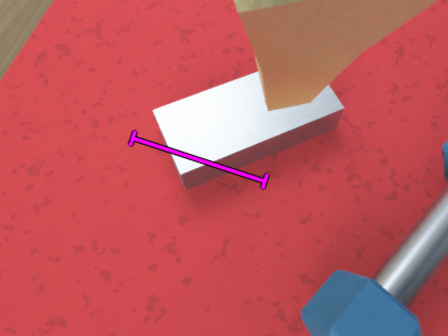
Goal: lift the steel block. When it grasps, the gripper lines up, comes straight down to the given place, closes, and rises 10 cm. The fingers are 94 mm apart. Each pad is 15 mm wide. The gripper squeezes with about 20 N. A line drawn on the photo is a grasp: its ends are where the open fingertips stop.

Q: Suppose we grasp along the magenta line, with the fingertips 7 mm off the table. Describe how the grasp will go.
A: It slips out as the fingers close.
